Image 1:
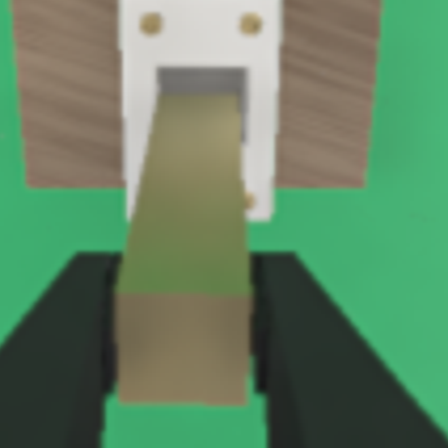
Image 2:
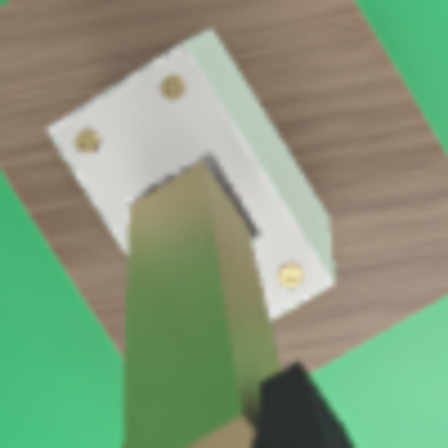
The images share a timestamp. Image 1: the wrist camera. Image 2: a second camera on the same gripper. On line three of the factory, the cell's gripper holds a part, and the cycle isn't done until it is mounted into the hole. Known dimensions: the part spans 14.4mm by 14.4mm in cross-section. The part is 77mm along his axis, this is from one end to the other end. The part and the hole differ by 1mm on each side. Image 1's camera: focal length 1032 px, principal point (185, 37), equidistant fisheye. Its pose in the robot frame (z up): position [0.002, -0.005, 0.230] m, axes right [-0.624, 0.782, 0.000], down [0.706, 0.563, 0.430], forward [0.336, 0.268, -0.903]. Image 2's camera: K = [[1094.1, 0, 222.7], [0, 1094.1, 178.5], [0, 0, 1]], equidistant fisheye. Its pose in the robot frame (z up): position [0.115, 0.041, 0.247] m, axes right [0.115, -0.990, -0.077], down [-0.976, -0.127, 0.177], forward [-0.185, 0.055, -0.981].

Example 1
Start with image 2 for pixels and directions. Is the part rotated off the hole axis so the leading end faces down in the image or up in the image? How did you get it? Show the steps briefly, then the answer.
Leading end at (189, 217)
50 mm back along its center line: (205, 366)
If it were straight, that would be at (146, 304)
The difference has a component of 64.2 px down in the image
At about 7.72 px/mm, that's 64.2 / 7.72 = 8.3 mm
Its tail end leans asin(8.3 / 50) = 10° that way, so its leading end points up in the image
Answer: Up
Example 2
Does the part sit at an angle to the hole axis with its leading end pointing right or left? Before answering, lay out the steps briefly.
Leading end at (189, 217)
50 mm back along its center line: (205, 366)
If it were straight, that would be at (146, 304)
The difference has a component of 57.5 px right
At about 8.1 px/mm, that's 57.5 / 8.1 = 7.1 mm
Its tail end leans asin(7.1 / 50) = 8° that way, so its leading end points left
Answer: Left
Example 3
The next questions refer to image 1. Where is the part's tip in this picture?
(197, 132)
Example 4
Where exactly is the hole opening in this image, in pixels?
(202, 107)
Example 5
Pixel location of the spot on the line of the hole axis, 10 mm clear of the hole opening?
(202, 134)
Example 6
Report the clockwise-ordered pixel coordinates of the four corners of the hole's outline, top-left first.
(157, 67), (247, 67), (245, 144), (158, 144)
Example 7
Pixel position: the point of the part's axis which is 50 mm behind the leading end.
(190, 248)
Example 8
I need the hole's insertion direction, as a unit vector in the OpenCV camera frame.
[0.00, -0.43, 0.90]
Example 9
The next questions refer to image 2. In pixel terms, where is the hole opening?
(194, 218)
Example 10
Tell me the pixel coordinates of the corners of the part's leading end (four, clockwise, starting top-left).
(129, 205), (203, 160), (249, 228), (176, 272)
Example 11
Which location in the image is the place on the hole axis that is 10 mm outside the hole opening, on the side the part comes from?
(187, 231)
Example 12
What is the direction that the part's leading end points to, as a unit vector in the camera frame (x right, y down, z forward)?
[-0.07, -0.34, 0.94]
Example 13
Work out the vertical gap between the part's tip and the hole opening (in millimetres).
6.8 mm
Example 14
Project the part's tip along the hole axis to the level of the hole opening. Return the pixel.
(194, 209)
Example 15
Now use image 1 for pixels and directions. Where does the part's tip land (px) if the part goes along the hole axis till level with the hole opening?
(197, 113)
